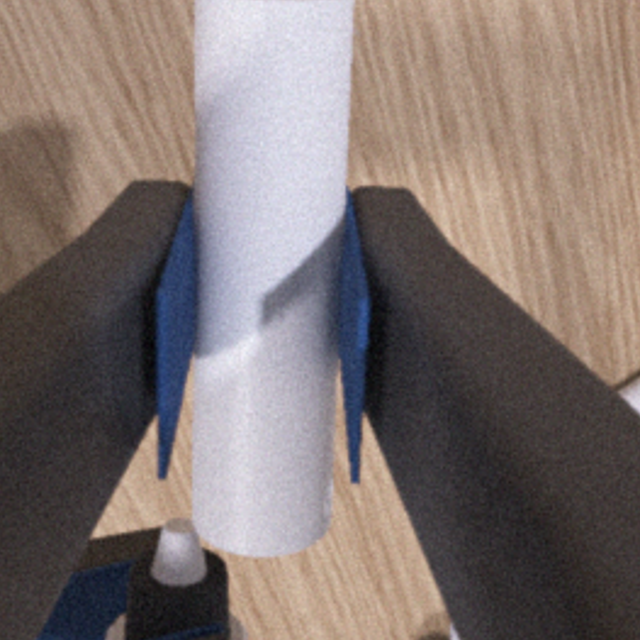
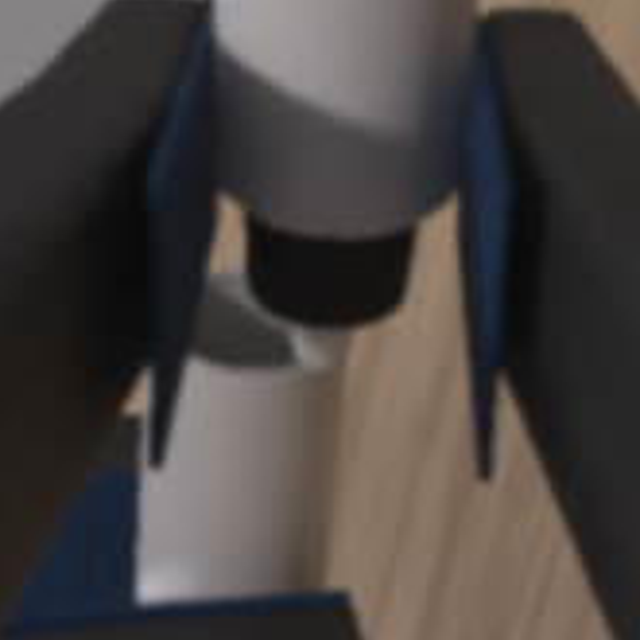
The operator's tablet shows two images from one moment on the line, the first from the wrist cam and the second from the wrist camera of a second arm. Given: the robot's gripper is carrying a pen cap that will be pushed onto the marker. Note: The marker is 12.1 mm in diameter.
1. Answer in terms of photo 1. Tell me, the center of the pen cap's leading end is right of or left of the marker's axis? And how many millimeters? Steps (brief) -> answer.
Leading end at (262, 519), marker at (180, 525)
Gap along the axis ≈ 3.2 mm
Pushed straight on, it lands at (260, 546)
Its miss has a component of 81.1 px right
Scale that way ≈ 9.18 px/mm
Offset = 81.1 / 9.18 = 8.8 mm
=> 8.8 mm right
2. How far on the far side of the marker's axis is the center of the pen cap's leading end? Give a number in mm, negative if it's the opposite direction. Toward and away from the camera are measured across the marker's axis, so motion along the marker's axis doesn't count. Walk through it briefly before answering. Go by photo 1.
Photo 1: leading end at (262, 519), marker at (180, 525)
Photo 2: leading end at (250, 318), marker at (322, 352)
Let g be the gap along the axis, d the offset away from photo 1's camera, and s the offset to the right in photo 1
s ≈ 8.8 mm
In photo 1 it looks 0.6 mm out along the axis: 0.87 g + 0.5 d - 0.02 s = 0.6
In photo 2 it looks -5.4 mm across the axis (right is positive): 0.99 d - 0.17 s = -5.4
Solving: g = 3.2 mm, d = -3.9 mm
=> -3.9
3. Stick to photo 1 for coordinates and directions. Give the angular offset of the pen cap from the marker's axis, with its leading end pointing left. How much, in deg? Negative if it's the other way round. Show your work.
Leading end at (262, 519)
50 mm back along its center line: (273, 51)
If it were straight, that would be at (284, 50)
The difference has a component of 11.3 px left
At about 10.48 px/mm, that's 11.3 / 10.48 = 1.1 mm
Its tail end leans asin(1.1 / 50) = 1° that way, so its leading end points right
=> -1
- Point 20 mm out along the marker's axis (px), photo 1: (184, 356)
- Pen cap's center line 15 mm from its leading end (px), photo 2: (239, 485)
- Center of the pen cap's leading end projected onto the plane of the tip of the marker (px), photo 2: (252, 281)
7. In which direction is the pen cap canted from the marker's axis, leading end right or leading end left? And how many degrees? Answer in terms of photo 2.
1° right
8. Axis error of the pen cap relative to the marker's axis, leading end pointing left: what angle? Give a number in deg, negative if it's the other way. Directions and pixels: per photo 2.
-1
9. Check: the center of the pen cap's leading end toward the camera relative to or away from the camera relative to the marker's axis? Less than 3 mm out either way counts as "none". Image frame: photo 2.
Away
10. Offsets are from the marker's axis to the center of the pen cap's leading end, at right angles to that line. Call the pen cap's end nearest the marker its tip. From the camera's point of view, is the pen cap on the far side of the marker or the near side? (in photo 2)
The far side
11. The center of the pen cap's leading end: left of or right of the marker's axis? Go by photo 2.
Left
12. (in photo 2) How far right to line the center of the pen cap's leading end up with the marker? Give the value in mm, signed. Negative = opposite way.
5.2
